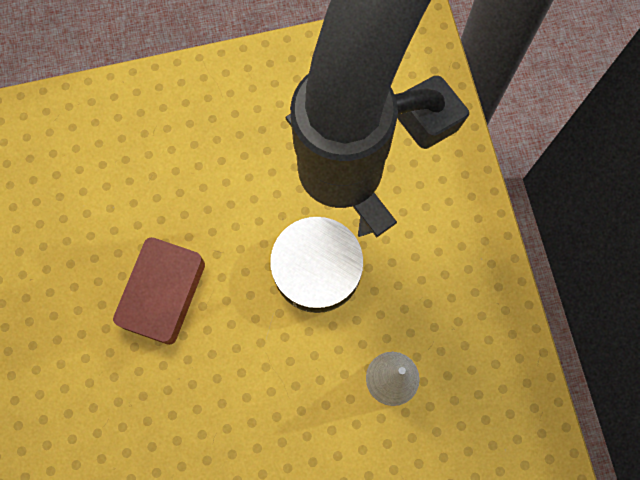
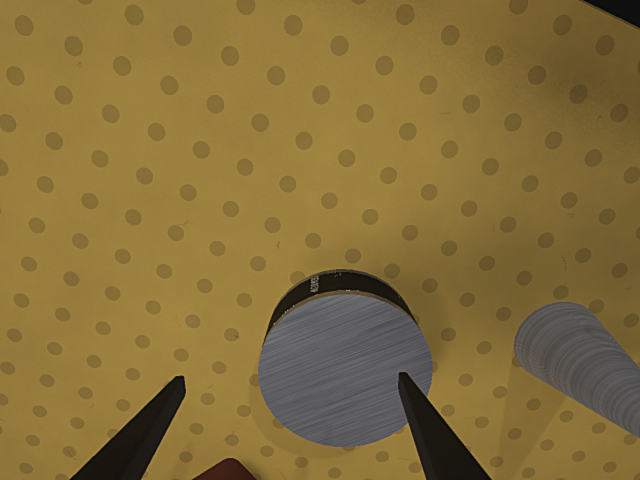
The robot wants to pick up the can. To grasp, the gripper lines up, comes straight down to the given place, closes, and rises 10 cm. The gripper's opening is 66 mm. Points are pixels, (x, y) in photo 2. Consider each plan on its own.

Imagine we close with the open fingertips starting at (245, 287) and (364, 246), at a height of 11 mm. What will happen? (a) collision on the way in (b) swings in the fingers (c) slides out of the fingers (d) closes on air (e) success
d

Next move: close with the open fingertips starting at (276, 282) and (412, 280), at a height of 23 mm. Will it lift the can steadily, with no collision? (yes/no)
no
